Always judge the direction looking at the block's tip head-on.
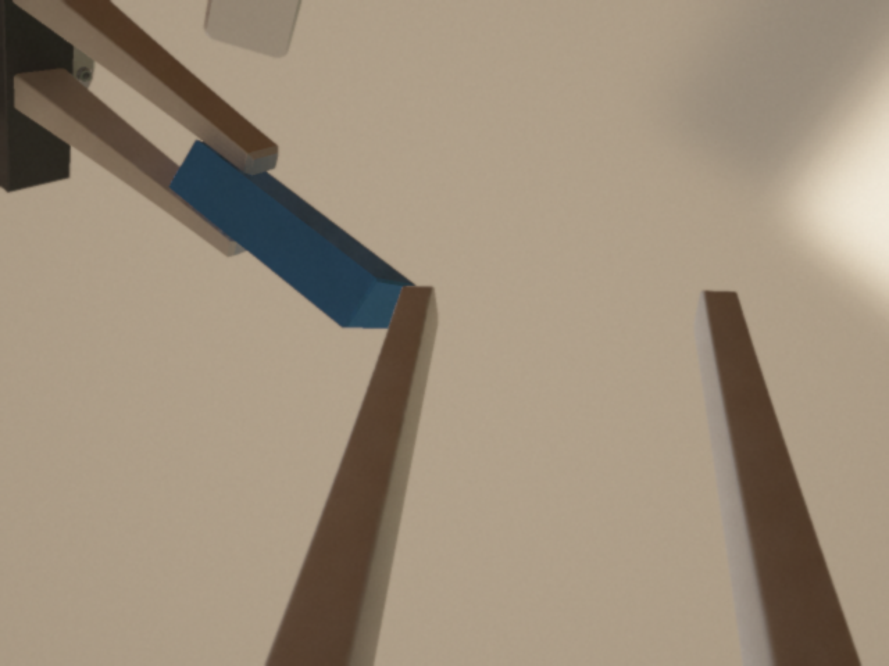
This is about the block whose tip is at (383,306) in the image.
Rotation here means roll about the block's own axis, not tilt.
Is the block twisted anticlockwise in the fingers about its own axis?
no
